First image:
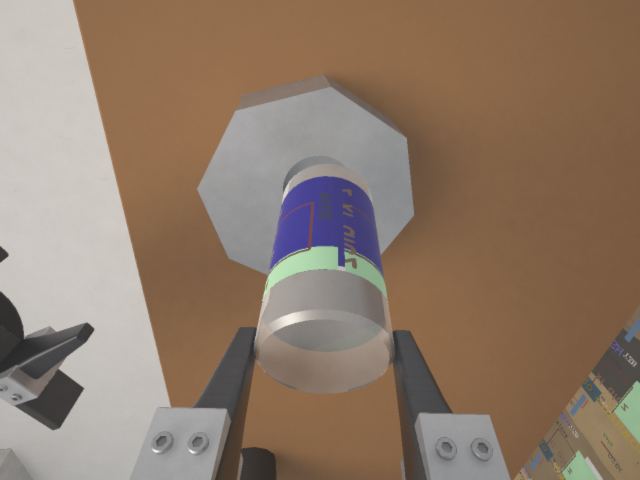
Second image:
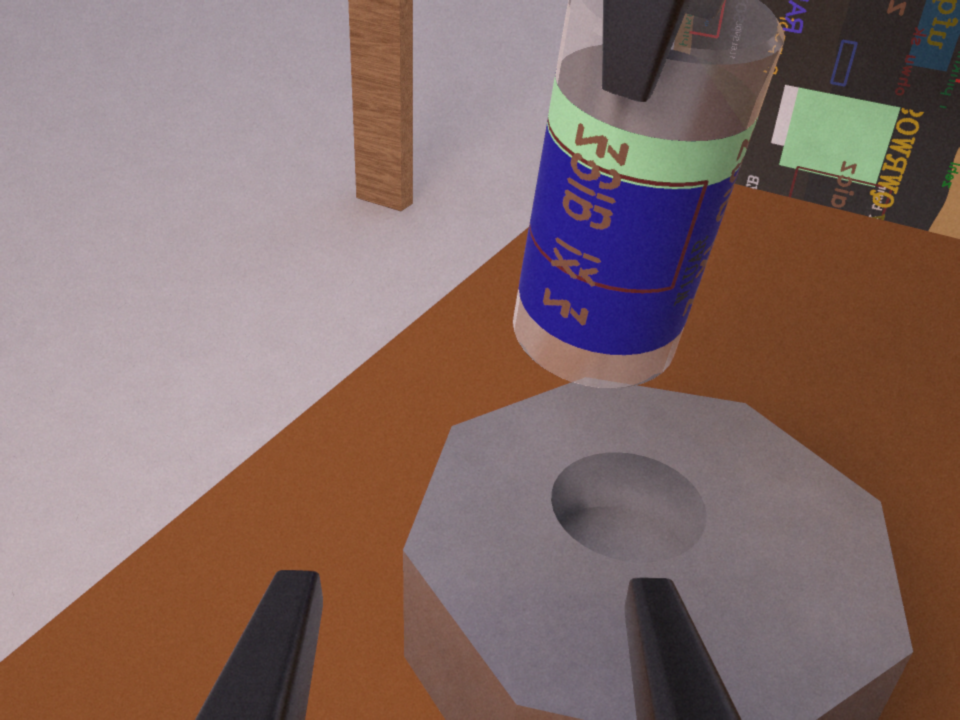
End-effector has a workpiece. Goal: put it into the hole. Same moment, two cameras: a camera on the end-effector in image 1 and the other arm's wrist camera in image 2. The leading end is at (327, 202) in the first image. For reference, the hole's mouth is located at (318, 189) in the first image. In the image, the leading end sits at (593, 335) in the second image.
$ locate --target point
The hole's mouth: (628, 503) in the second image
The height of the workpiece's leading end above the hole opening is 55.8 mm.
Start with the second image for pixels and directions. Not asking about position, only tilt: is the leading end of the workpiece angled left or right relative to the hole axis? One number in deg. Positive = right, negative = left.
-5
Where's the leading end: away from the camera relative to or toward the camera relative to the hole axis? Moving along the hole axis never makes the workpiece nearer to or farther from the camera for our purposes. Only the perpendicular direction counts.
Away
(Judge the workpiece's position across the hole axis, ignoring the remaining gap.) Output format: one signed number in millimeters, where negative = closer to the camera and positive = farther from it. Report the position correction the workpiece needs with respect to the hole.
-4.7
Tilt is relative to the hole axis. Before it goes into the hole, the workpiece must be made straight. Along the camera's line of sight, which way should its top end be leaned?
Away from the camera
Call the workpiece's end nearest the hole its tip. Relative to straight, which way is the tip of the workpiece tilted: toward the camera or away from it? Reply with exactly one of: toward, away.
away
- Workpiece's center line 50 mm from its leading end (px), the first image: (326, 269)
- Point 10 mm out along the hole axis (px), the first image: (319, 196)
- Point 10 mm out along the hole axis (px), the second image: (632, 479)
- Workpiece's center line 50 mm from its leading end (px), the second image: (633, 180)
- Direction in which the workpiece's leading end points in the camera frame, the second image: [-0.10, 0.72, 0.68]
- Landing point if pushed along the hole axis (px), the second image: (572, 482)
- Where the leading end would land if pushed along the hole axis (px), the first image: (319, 163)
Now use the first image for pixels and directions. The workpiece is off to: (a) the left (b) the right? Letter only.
b
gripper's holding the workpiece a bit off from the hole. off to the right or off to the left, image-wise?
to the right
